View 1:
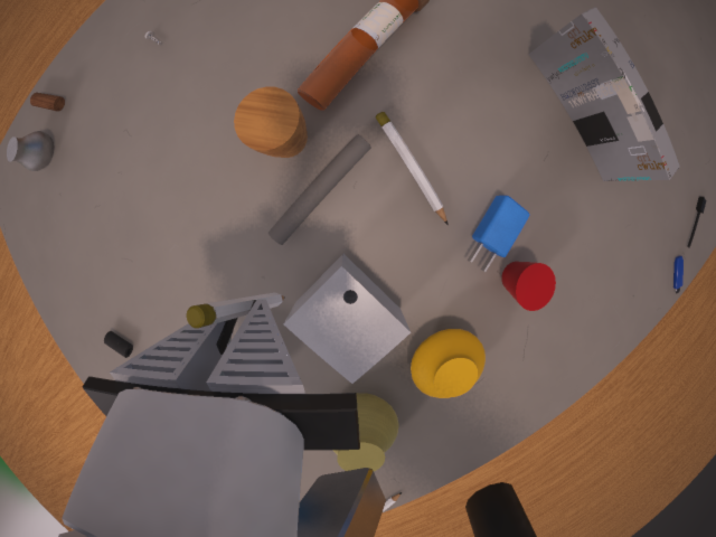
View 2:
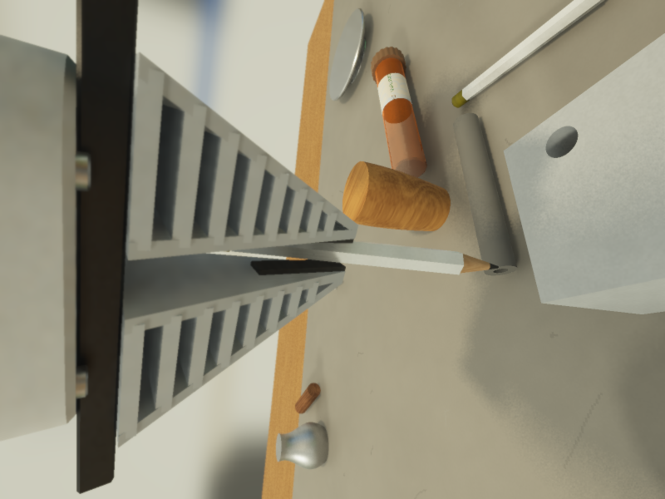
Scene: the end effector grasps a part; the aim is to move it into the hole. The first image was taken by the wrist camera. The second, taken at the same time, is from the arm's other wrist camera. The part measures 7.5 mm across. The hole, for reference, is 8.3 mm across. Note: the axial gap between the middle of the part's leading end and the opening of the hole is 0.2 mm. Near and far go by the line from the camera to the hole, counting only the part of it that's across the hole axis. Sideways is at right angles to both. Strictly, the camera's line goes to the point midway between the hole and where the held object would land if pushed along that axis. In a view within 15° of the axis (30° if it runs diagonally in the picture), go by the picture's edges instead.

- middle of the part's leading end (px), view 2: [497, 267]
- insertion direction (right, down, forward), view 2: [0.93, 0.14, 0.33]
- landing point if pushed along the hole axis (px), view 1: [284, 297]
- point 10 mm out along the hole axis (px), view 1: [350, 302]
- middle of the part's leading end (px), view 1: [284, 297]
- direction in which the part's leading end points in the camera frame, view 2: [0.99, 0.11, 0.09]
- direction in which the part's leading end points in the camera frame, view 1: [0.15, 0.02, 0.99]
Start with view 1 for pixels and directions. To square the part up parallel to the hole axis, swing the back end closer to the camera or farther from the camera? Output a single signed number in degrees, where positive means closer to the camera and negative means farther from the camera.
-9
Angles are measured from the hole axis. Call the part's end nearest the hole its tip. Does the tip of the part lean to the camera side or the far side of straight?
It leans to the far side, by 9°.
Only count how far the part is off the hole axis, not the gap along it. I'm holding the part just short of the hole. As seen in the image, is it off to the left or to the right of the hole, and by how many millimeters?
To the left, 35.1 mm
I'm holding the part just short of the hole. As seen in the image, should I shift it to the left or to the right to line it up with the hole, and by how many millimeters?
To the right, 35.1 mm
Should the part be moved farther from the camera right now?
No
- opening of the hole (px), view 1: [350, 297]
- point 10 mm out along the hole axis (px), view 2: [534, 132]
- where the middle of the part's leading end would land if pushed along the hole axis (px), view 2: [498, 267]
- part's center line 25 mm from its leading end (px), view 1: [267, 301]
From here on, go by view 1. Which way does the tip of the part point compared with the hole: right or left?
Right
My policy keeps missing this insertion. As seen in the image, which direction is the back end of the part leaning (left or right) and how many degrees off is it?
Left, 11 degrees
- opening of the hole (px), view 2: [561, 142]
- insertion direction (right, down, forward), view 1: [0.02, -0.19, 0.98]
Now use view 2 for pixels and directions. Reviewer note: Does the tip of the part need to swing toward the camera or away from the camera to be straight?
The tip needs to swing 13° away from the camera.
